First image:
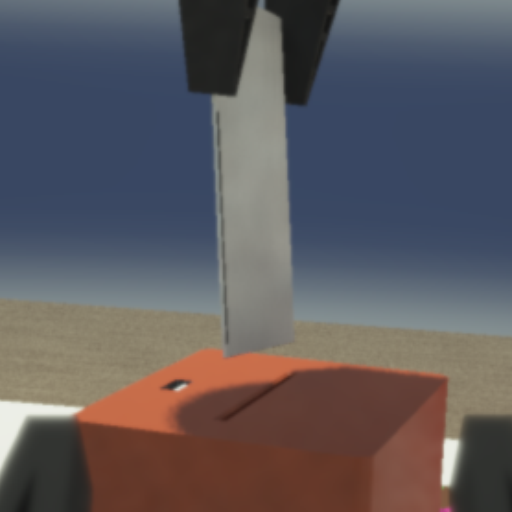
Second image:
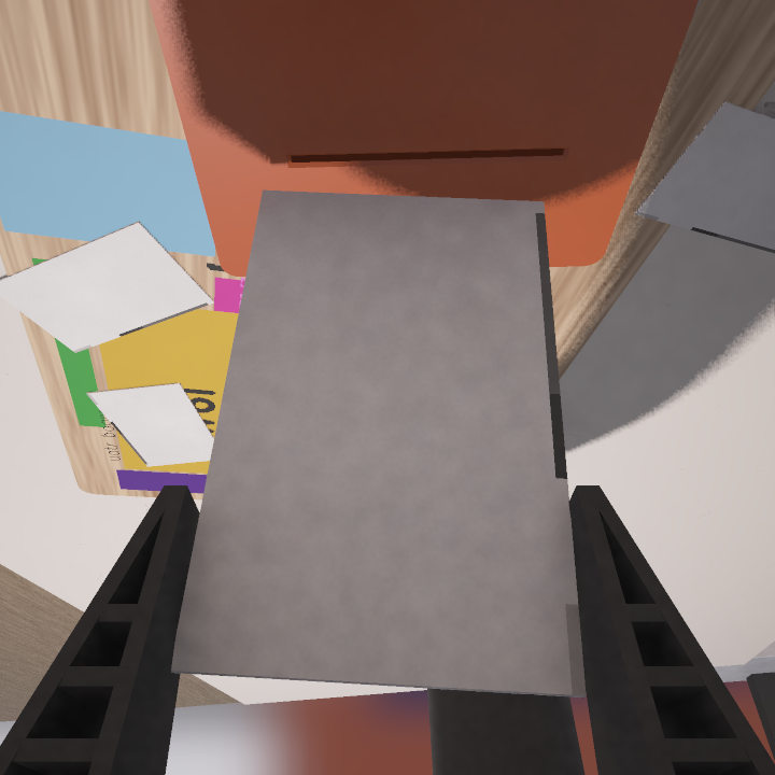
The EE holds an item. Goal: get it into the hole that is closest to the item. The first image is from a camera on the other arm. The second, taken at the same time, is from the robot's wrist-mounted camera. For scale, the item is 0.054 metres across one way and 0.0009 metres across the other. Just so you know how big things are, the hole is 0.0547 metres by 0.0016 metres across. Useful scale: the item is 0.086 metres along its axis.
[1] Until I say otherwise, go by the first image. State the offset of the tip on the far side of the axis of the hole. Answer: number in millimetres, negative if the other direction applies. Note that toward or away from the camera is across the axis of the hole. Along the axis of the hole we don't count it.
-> 6.0
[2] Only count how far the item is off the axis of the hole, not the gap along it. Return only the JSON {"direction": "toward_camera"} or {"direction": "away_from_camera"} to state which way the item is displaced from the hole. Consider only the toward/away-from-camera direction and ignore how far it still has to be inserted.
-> {"direction": "away_from_camera"}
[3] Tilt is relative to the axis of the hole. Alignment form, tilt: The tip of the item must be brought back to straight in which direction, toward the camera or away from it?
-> The tip must be brought back 8° away from the camera.
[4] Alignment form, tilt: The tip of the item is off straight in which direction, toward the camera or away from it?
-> The tip is off straight by 8° toward the camera.
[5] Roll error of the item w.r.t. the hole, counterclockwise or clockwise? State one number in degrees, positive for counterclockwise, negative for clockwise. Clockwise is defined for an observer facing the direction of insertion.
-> 0
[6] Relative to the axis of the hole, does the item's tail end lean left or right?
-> left
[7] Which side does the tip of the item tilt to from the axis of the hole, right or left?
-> right
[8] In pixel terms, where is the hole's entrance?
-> x=258, y=394
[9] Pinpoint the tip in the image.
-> x=261, y=349
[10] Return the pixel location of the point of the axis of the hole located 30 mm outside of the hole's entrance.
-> x=264, y=271
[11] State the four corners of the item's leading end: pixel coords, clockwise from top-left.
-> x=224, y=358, x=289, y=342, x=293, y=342, x=228, y=358
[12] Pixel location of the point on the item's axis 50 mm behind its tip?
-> x=252, y=146
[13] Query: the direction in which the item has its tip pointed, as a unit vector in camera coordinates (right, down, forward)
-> [0.04, 1.00, -0.04]
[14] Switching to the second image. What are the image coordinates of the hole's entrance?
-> x=428, y=157
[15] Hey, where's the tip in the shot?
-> x=402, y=196
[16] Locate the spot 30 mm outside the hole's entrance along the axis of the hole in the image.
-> x=443, y=262
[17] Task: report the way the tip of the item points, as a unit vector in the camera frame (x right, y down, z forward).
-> [0.06, -0.88, 0.48]
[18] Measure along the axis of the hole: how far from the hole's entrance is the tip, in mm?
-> 9.8 mm
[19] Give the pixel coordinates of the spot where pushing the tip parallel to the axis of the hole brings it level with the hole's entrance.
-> x=399, y=165
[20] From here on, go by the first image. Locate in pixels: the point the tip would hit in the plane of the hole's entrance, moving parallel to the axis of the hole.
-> x=259, y=389
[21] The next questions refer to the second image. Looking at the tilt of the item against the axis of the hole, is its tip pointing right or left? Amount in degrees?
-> right, 7°
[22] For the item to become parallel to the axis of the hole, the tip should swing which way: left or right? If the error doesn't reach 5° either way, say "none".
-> left
